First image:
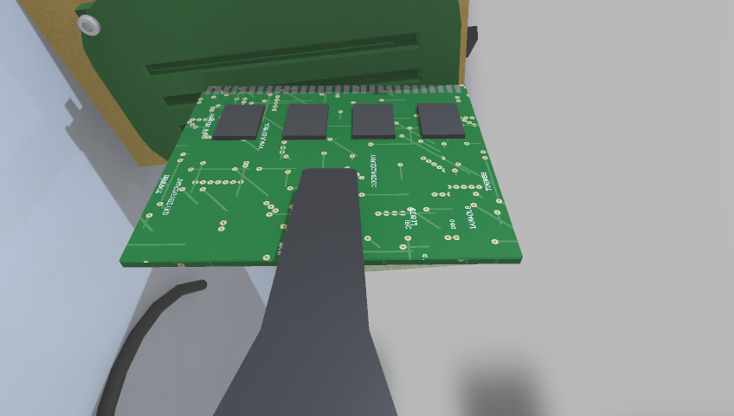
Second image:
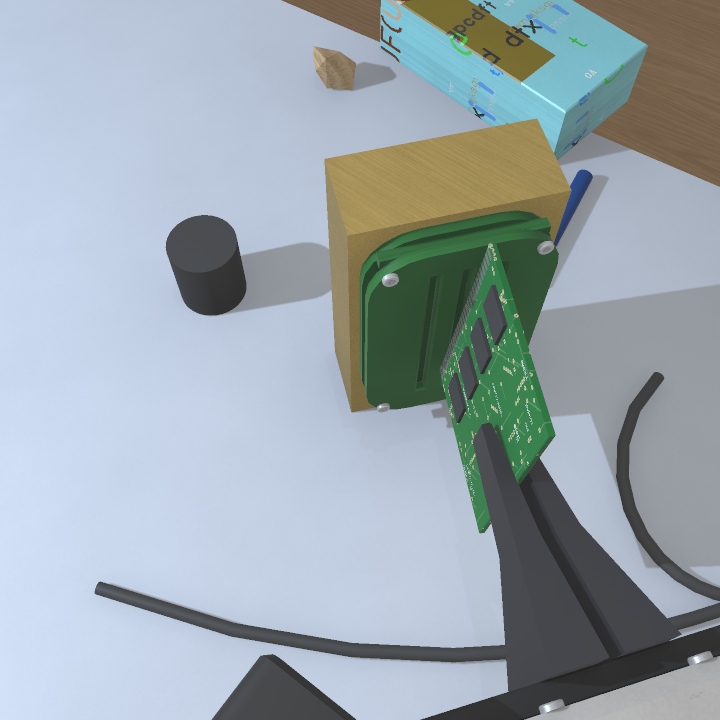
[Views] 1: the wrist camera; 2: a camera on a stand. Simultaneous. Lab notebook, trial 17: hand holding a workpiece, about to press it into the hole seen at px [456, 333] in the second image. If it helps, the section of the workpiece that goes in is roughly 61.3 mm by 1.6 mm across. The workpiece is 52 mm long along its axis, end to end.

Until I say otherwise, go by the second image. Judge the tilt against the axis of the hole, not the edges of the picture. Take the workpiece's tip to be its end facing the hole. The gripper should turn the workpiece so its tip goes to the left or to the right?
So the tip goes to the left.
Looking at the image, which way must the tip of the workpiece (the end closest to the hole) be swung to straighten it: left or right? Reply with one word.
left
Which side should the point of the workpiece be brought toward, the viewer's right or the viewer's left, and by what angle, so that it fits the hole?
The viewer's left, 4°
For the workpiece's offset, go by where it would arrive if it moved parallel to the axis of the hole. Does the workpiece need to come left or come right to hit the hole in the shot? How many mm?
Left, 3.8 mm
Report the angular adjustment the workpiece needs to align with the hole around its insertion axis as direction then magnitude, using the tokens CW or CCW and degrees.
CCW 7
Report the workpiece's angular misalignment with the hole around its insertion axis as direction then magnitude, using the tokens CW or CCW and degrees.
CW 7
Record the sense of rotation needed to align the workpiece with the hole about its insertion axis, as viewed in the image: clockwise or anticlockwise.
anticlockwise
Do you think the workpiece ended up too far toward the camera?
Yes
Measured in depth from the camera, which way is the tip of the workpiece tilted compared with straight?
Away from the camera
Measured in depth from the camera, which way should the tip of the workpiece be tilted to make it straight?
Toward the camera
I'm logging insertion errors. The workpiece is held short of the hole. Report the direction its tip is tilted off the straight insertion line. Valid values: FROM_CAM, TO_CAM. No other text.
FROM_CAM
